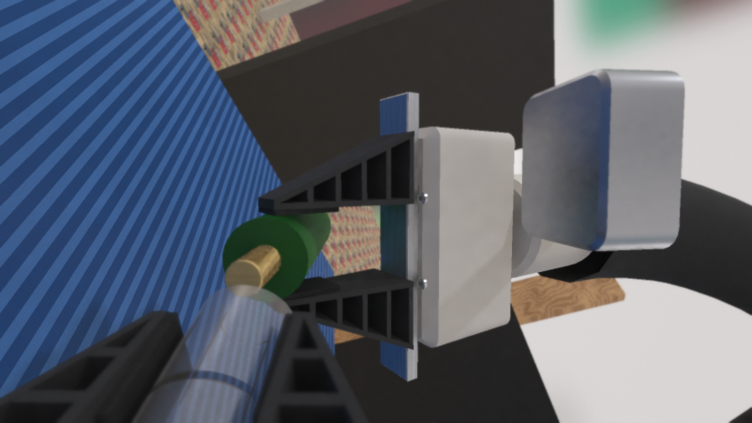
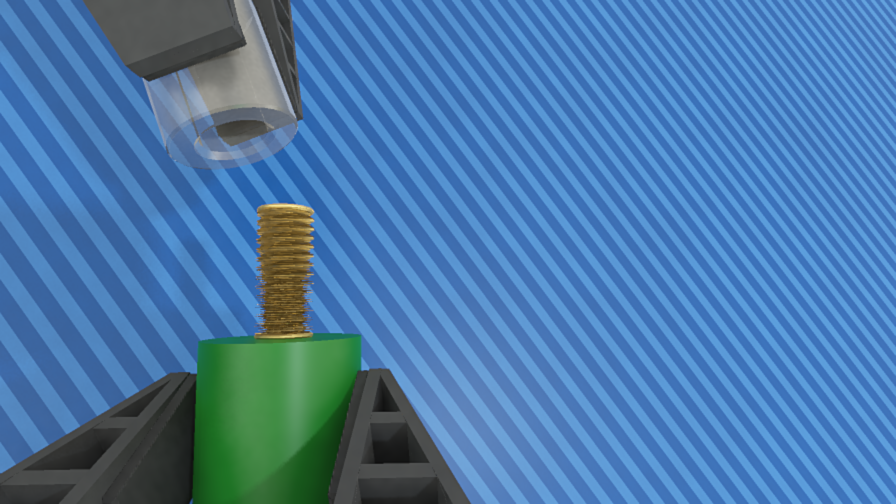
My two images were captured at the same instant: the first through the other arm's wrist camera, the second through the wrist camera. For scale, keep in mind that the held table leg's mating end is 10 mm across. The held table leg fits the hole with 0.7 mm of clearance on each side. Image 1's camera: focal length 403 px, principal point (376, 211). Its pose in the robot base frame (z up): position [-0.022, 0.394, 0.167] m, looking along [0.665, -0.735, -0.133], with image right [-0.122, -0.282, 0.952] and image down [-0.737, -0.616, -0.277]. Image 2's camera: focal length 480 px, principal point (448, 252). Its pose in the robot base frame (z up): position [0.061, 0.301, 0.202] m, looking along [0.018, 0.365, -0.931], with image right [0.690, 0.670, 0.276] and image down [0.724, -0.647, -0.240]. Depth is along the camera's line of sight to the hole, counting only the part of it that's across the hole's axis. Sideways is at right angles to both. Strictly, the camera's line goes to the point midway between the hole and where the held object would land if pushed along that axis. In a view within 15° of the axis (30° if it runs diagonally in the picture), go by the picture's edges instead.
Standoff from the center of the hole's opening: 12.8 mm

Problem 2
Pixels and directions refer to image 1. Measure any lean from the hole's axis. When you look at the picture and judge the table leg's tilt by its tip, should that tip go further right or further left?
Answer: The tip should go further right.

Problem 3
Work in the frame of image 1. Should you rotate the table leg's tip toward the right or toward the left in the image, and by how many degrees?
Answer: Toward the right, 8°
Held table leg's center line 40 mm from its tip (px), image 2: (282, 442)
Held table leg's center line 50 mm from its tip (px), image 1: (283, 244)
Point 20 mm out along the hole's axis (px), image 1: (269, 272)
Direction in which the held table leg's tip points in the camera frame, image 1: [0.02, 0.09, -1.00]

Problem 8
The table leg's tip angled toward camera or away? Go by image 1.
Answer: toward

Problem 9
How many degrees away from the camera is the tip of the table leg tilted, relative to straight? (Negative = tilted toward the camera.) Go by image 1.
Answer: -19°
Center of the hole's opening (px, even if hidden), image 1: (248, 322)
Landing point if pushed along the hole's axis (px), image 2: (263, 144)
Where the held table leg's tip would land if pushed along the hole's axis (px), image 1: (226, 312)

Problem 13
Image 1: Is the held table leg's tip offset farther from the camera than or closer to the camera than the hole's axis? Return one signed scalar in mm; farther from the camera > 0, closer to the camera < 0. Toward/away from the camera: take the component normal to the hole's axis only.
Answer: -0.4
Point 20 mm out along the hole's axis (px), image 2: (274, 248)
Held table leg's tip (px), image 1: (243, 279)
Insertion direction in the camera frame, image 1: [0.00, 0.44, -0.90]
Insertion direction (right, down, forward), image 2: [-0.37, -0.92, 0.13]
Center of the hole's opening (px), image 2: (236, 141)

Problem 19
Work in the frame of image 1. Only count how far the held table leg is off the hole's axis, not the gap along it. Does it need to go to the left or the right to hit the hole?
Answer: right

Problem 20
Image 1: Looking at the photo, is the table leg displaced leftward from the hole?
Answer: Yes
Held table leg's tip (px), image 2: (286, 208)
